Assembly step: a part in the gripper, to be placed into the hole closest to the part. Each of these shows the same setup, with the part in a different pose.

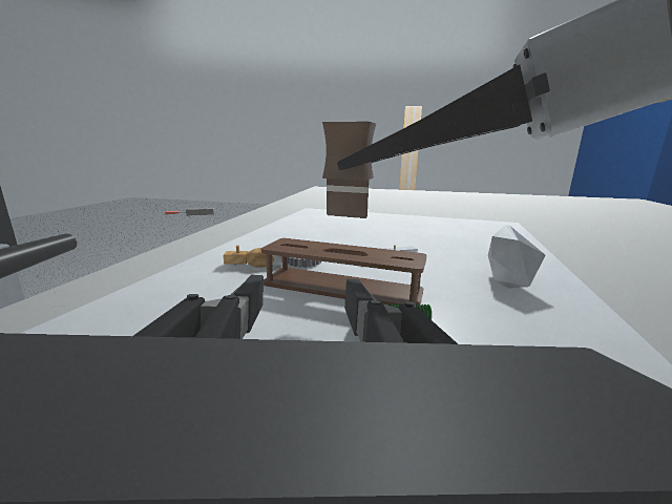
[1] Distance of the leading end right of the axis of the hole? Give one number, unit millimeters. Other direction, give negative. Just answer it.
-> +0.6
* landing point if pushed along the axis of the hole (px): (346, 254)
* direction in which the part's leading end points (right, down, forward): [-0.01, 0.95, 0.30]

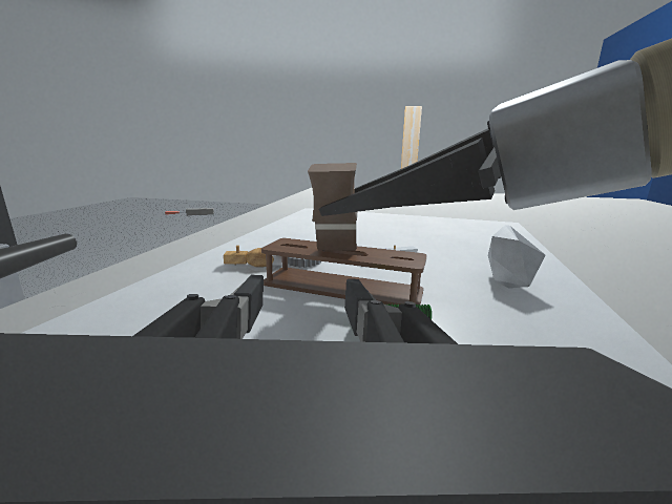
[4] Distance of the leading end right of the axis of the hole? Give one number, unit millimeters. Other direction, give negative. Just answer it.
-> -7.0
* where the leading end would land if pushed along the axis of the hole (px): (337, 250)
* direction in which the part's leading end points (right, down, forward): [0.05, 0.88, 0.47]

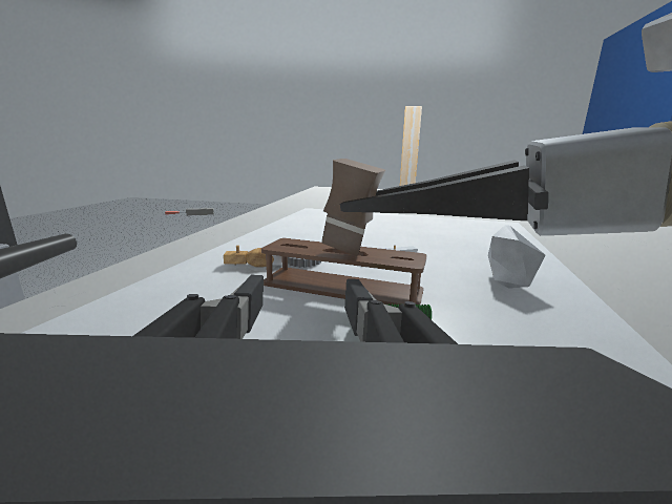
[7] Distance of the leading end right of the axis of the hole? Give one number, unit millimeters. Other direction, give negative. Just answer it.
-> -4.2
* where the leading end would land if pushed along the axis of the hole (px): (340, 253)
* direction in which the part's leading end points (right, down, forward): [-0.20, 0.89, 0.41]

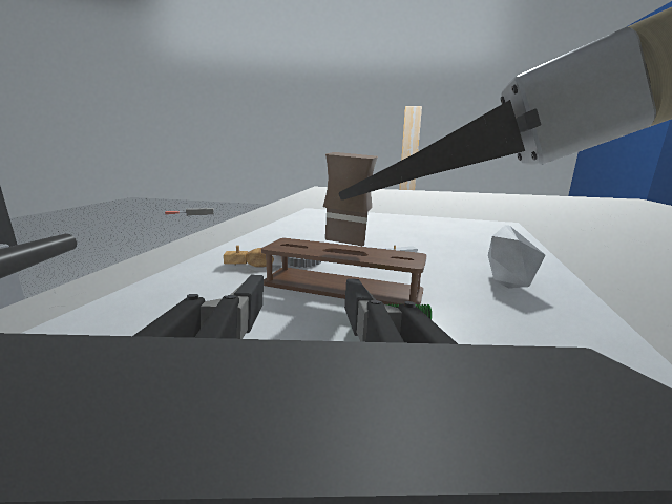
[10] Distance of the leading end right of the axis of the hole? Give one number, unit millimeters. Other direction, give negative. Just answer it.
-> -0.6
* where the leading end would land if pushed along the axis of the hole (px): (345, 252)
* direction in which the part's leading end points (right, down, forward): [-0.06, 0.93, 0.37]

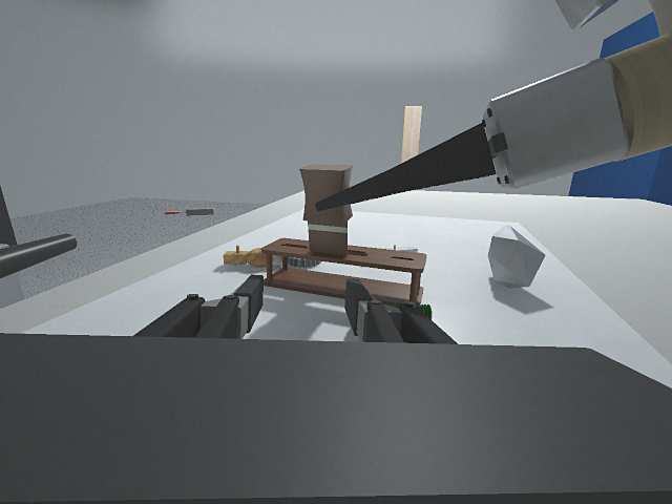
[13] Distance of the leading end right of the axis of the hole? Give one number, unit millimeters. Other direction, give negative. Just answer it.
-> -13.0
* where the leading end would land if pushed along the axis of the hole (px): (329, 252)
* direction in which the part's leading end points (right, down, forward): [0.02, 0.92, 0.40]

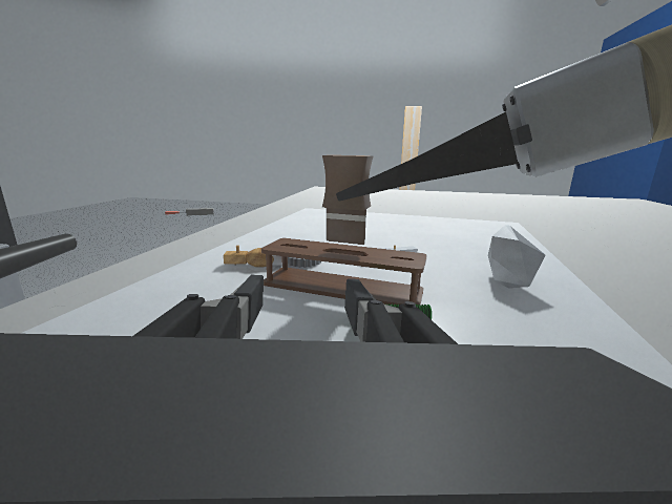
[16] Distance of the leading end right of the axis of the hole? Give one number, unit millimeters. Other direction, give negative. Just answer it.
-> 0.0
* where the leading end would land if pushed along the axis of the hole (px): (345, 251)
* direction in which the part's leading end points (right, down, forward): [-0.01, 0.95, 0.30]

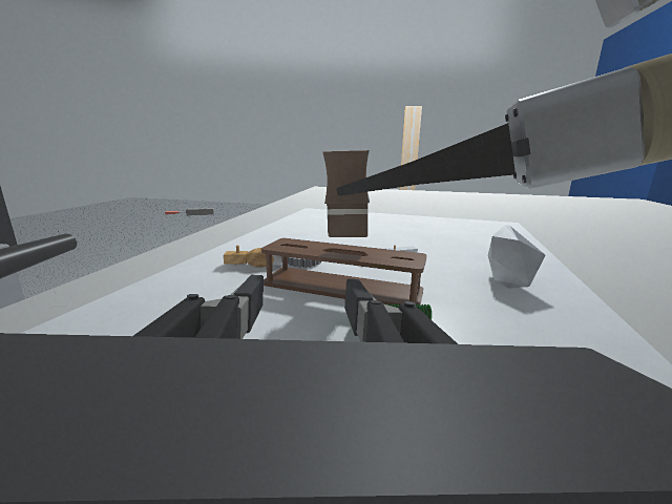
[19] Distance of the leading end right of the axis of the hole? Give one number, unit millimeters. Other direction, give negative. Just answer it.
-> +1.6
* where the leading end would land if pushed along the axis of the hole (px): (347, 249)
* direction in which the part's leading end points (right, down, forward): [0.03, 0.95, 0.30]

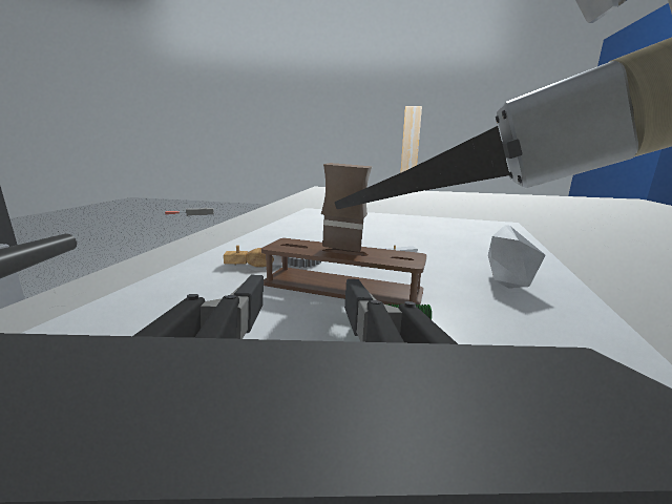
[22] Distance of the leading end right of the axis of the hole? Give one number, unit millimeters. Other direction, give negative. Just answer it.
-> -3.1
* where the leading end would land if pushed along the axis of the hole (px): (341, 249)
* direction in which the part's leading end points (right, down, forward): [-0.07, 0.95, 0.32]
